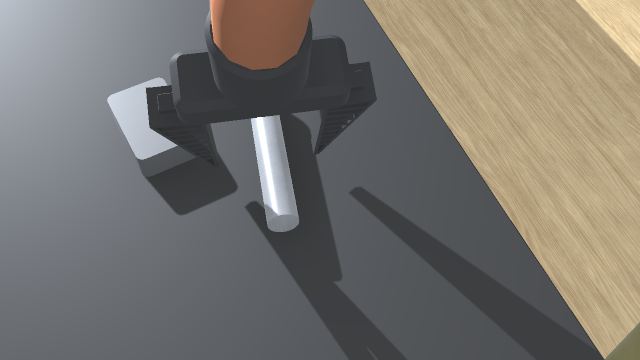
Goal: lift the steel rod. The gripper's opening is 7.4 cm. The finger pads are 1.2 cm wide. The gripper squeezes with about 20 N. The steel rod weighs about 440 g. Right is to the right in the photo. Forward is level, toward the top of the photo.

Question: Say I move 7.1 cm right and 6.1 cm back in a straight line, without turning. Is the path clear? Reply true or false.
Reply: false
